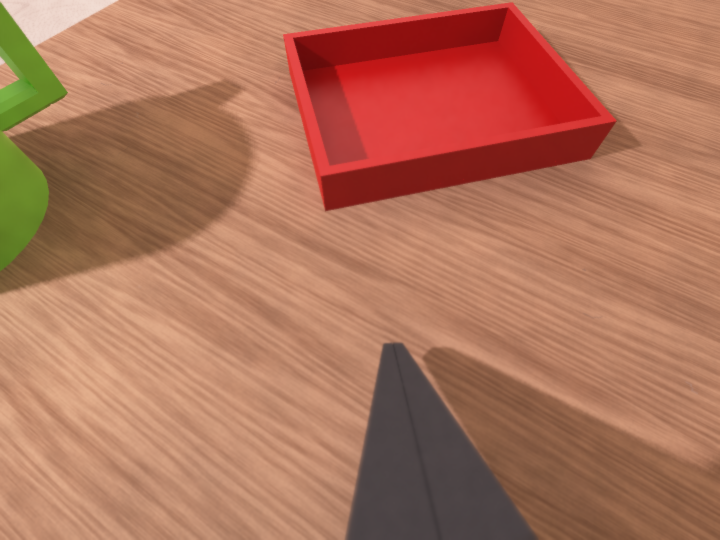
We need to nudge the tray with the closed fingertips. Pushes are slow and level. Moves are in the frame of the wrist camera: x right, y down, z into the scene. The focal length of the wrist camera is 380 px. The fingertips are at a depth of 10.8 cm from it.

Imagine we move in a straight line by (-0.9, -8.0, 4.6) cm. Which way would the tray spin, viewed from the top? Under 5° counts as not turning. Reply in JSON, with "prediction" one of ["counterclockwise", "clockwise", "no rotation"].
{"prediction": "clockwise"}

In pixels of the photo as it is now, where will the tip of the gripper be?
(361, 127)

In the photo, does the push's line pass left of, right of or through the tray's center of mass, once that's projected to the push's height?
Left of it
